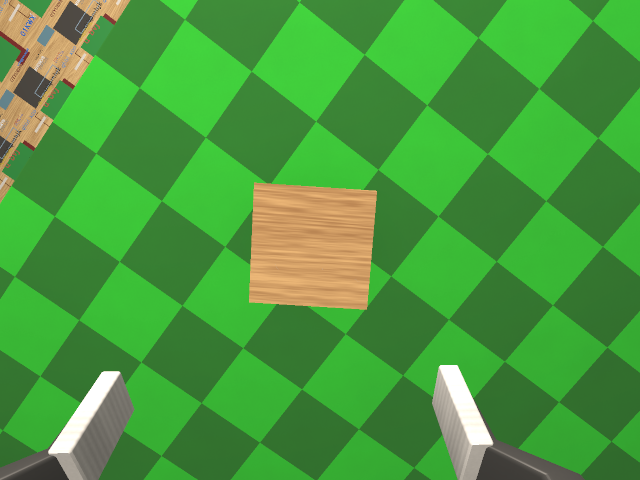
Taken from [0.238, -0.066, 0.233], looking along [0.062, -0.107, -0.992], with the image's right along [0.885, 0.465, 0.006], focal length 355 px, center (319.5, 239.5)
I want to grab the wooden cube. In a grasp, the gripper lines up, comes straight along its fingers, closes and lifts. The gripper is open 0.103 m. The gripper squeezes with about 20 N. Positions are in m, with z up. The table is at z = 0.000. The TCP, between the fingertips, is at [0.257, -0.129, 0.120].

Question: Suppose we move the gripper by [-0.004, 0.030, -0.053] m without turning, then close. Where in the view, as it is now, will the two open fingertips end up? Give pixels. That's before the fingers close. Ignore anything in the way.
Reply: [205, 273] and [422, 269]

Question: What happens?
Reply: The fingers miss it, and close on air.

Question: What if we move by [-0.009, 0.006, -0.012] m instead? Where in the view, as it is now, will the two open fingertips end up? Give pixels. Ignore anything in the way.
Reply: [130, 349] and [410, 343]

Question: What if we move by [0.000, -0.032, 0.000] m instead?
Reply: [90, 468] and [388, 462]

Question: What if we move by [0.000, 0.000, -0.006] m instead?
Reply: [137, 380] and [429, 375]

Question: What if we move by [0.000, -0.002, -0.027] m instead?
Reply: [161, 358] and [410, 353]

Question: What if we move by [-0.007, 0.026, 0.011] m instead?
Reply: [122, 326] and [469, 320]

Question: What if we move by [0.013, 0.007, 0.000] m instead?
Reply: [172, 389] and [478, 383]

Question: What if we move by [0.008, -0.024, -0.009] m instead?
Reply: [135, 442] and [413, 436]
